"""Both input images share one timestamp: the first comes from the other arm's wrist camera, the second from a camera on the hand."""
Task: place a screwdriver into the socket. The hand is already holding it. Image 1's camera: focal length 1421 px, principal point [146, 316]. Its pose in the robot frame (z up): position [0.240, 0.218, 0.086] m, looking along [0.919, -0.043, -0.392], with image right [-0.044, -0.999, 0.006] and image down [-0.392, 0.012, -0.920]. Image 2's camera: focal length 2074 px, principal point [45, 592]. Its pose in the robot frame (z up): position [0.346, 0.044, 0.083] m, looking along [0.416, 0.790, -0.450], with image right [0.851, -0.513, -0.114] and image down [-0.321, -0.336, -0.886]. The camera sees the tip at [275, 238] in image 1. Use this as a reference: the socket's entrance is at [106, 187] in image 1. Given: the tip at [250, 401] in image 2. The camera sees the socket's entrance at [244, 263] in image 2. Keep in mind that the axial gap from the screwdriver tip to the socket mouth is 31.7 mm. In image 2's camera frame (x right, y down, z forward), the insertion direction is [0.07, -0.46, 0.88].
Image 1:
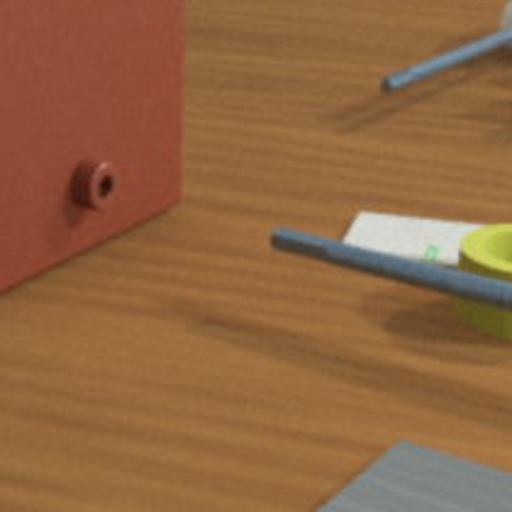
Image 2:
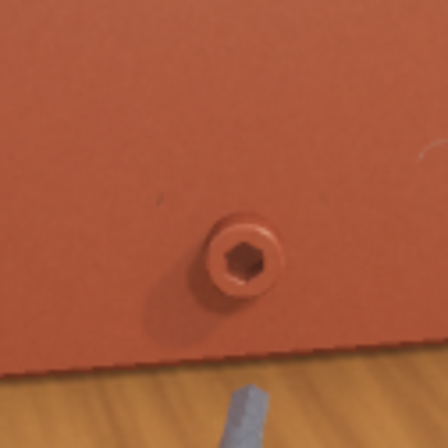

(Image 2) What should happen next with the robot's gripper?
Swing the screwdriver's rear end 5° right, pivoting on its tip. Roll it 7° counterclockwise, as seen from its rear end. Shift the screwdriver 2 mm toward the camera. Then slide it straight in.
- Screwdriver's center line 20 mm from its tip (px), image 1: [390, 267]
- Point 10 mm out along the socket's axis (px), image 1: [157, 198]
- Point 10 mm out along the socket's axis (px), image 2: [245, 295]
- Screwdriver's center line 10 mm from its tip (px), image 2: [240, 446]
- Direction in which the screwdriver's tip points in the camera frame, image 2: [0.17, -0.46, 0.87]
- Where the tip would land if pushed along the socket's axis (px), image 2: [246, 286]
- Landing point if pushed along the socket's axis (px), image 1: [106, 201]
